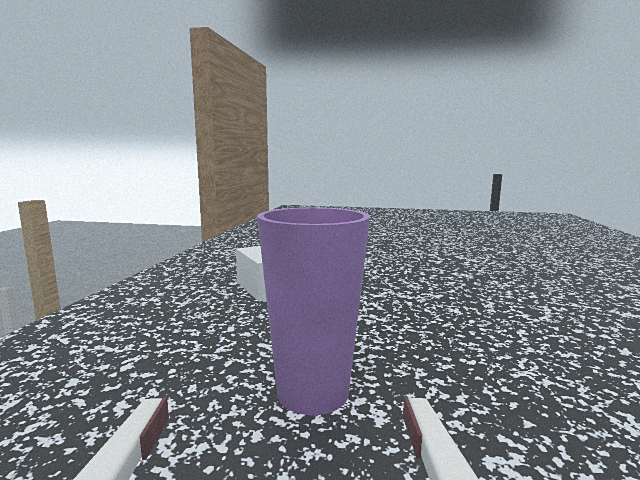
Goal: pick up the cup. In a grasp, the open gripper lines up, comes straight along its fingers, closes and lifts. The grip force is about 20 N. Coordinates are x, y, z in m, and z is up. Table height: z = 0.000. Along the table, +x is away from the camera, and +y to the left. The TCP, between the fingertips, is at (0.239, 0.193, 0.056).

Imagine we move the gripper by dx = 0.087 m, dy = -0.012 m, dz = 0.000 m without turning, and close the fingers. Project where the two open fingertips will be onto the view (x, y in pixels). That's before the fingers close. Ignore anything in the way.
(243, 314) and (392, 314)

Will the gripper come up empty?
No.
